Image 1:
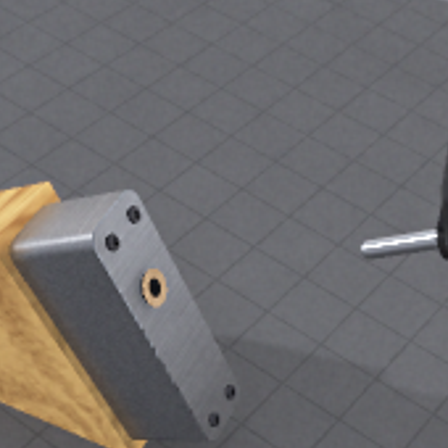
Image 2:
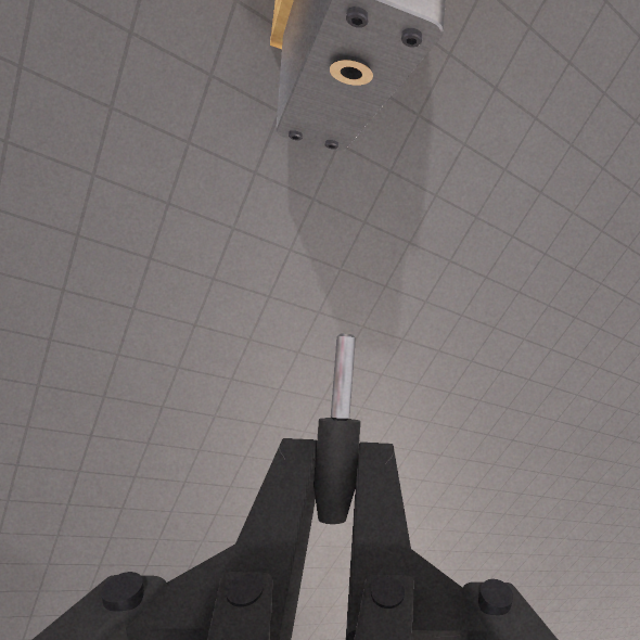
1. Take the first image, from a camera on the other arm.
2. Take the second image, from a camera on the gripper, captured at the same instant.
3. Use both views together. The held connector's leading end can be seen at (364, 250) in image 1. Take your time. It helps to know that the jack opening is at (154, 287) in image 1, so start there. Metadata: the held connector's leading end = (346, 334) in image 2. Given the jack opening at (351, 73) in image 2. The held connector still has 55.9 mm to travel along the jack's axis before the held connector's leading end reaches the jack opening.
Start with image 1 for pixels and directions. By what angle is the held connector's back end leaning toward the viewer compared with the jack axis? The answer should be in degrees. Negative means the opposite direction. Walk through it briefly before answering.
Tip at (364, 250)
10 mm back along its center line: (408, 243)
If it were straight, that would be at (410, 245)
The difference has a component of 1.1 px toward the viewer
At about 1.99 px/mm, that's 1.1 / 1.99 = 0.6 mm
Its back end leans asin(0.6 / 10) = 3° that way, so its tip points away from the viewer
So: 3
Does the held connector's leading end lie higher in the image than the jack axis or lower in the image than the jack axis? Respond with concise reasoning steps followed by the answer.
Tip at (364, 250), jack at (154, 287)
Gap along the axis ≈ 55.9 mm
Pushed straight in, it lands at (155, 273)
Its miss has a component of 14.1 px toward the top of the picture
Scale that way ≈ 4.2 px/mm
Offset = 14.1 / 4.2 = 3.4 mm
So: higher
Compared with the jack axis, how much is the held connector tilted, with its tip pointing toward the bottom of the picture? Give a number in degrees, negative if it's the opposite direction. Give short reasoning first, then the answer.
Tip at (364, 250)
10 mm back along its center line: (408, 243)
If it were straight, that would be at (410, 245)
The difference has a component of 2.2 px toward the top of the picture
At about 5.09 px/mm, that's 2.2 / 5.09 = 0.4 mm
Its back end leans asin(0.4 / 10) = 2° that way, so its tip points toward the bottom of the picture
So: 2
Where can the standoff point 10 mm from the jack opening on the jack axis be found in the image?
(187, 284)
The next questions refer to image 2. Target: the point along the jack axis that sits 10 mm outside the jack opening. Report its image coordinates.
(347, 119)
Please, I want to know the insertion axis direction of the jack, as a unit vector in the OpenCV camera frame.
[0.07, -1.00, 0.00]
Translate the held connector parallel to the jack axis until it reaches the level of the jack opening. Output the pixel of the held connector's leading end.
(366, 71)
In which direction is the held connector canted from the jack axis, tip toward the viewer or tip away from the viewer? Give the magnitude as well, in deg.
away, 4 deg
